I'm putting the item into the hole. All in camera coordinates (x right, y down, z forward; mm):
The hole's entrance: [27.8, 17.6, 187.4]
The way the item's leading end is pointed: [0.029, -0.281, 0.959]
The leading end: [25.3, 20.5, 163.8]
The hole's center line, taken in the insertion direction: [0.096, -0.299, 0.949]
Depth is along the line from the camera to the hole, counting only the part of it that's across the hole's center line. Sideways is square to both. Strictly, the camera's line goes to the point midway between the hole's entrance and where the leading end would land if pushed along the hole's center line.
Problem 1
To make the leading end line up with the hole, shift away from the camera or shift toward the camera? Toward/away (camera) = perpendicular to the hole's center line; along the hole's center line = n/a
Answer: away
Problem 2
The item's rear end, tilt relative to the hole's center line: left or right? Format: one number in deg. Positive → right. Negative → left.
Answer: 4.0
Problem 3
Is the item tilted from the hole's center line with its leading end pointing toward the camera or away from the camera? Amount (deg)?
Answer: away, 0.6°
